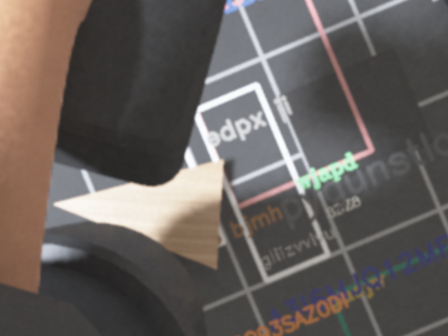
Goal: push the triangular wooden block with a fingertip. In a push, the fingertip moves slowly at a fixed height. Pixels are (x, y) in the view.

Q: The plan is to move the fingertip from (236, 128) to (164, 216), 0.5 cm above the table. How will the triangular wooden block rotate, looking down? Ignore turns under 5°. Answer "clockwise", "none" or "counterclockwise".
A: clockwise
